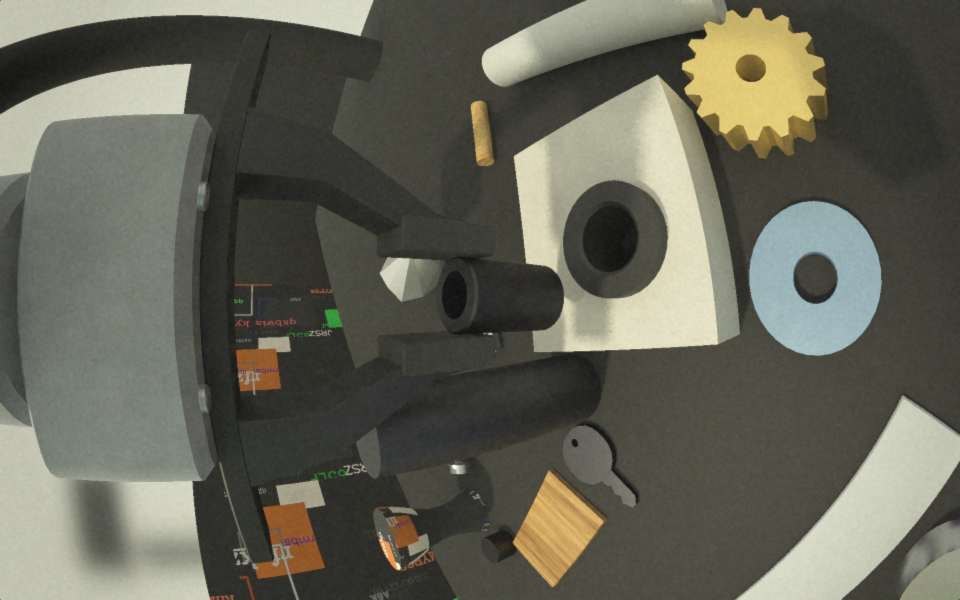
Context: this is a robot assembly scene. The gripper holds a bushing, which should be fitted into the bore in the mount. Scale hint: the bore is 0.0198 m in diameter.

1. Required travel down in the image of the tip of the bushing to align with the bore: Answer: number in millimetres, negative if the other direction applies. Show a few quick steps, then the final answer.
Leading end at (539, 297), bore at (606, 238)
Gap along the axis ≈ 11.7 mm
Pushed straight in, it lands at (565, 297)
Its miss has a component of 63.0 px down in the image
Scale that way ≈ 3.29 px/mm
Offset = 63.0 / 3.29 = 19.1 mm
Final answer: -19.1
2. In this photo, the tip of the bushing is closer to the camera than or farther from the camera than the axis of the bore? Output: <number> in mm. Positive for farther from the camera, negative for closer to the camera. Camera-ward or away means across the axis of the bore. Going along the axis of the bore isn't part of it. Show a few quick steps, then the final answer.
Leading end at (539, 297), bore at (606, 238)
Gap along the axis ≈ 11.7 mm
Pushed straight in, it lands at (565, 297)
Its miss has a component of 36.5 px farther from the camera
Scale that way ≈ 2.58 px/mm
Offset = 36.5 / 2.58 = 14.1 mm
Final answer: 14.1
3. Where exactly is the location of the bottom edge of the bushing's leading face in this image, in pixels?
(536, 329)
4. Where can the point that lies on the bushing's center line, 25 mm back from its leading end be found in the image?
(469, 295)
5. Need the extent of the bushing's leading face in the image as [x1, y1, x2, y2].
[518, 265, 564, 330]
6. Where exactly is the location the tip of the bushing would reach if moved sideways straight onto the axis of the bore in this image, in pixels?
(582, 233)
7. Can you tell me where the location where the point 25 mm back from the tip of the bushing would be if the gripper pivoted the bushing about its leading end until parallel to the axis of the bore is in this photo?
(469, 298)
